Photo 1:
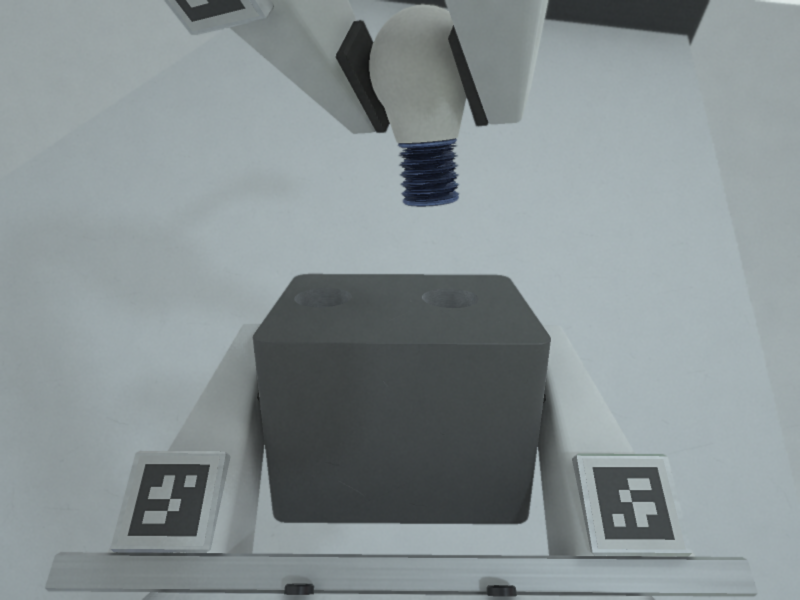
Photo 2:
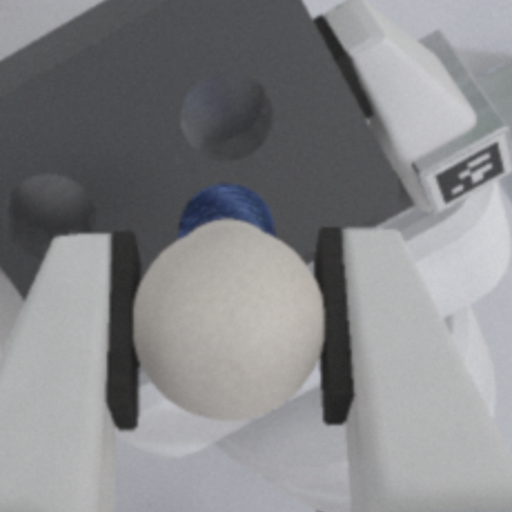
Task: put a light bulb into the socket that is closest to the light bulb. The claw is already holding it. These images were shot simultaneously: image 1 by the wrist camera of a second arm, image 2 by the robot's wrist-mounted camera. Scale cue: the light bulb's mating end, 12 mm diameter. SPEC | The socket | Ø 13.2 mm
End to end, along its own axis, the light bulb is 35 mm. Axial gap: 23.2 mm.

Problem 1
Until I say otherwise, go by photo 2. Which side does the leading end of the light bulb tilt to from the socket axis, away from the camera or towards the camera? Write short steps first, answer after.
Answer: Leading end at (226, 225)
30 mm back along its center line: (229, 348)
If it were straight, that would be at (248, 330)
The difference has a component of 13.0 px away from the camera
At about 9.25 px/mm, that's 13.0 / 9.25 = 1.4 mm
Its back end leans asin(1.4 / 30) = 3° that way, so its leading end points towards the camera
Final answer: Towards
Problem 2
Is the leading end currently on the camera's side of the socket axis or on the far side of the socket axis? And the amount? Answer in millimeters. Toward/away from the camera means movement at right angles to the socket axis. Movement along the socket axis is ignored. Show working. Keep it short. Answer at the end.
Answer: Photo 2: leading end at (226, 225), socket at (227, 117)
Photo 1: leading end at (430, 201), socket at (450, 297)
Let g be the gap along the axis, d the offset away from photo 2's camera, and s the offset to the right in photo 2
s ≈ -3.6 mm
In photo 2 it looks 12.8 mm out along the axis: 0.26 g + 0.97 d + 0.04 s = 12.8
In photo 1 it looks 19.5 mm out along the axis: 0.94 g - 0.34 d - 0.06 s = 19.5
Solving: g = 23.1 mm, d = 7.2 mm
Final answer: Far side, 7.2 mm
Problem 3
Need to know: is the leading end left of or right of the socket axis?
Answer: Left
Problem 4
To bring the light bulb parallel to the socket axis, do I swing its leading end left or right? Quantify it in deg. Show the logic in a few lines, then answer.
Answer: Leading end at (226, 225)
30 mm back along its center line: (229, 348)
If it were straight, that would be at (248, 330)
The difference has a component of 23.3 px left
At about 10.23 px/mm, that's 23.3 / 10.23 = 2.3 mm
Its back end leans asin(2.3 / 30) = 4° that way, so its leading end points right
Final answer: Left, 4°
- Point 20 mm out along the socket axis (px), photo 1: (453, 211)
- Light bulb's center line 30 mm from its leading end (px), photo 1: (420, 35)
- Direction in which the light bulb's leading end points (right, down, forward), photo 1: [0.08, 0.93, 0.37]
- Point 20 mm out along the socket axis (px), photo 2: (239, 156)
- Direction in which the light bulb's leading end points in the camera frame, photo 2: [-0.03, -0.36, 0.93]
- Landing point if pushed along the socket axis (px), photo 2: (214, 170)
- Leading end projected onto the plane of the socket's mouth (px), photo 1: (427, 307)
